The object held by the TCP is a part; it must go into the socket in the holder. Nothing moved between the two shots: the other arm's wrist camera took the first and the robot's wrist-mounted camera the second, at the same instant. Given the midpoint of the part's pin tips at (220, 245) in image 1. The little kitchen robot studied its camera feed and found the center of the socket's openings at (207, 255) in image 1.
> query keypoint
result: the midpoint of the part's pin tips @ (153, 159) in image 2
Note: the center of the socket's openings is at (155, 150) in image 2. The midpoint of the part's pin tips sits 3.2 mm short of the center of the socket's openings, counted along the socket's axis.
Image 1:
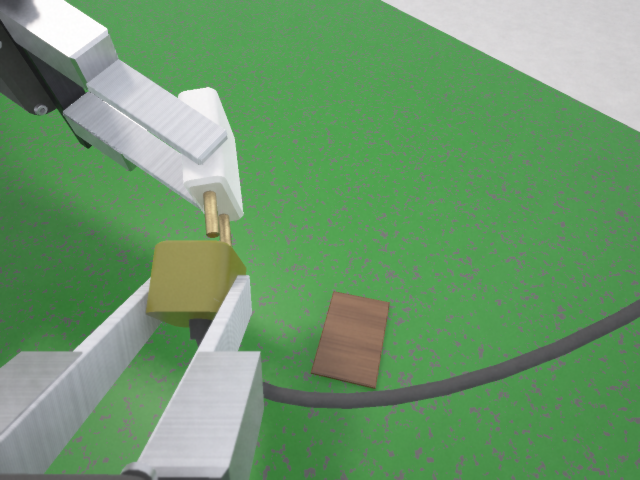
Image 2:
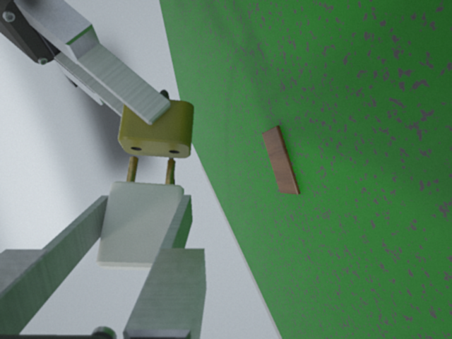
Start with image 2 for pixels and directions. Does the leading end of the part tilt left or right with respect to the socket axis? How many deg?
Right, 1°

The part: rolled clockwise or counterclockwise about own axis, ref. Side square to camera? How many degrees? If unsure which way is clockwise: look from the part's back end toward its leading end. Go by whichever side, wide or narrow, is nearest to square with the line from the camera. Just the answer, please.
Counterclockwise, 8°

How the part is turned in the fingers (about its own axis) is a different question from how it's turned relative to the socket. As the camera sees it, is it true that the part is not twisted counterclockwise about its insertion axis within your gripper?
Yes

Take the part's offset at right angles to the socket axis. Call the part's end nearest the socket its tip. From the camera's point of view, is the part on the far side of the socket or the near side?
The far side

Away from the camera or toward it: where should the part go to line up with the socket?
Toward it

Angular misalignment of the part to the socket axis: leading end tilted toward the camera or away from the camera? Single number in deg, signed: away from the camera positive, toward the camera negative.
10

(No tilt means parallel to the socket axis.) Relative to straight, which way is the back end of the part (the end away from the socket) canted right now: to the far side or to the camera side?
Camera side
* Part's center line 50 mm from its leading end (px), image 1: (209, 126)
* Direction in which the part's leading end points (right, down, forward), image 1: [0.17, 0.92, -0.35]
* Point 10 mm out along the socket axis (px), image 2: (153, 169)
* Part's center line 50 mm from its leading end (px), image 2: (139, 257)
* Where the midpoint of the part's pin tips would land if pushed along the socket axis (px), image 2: (153, 153)
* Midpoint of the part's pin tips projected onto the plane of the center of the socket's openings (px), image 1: (219, 254)
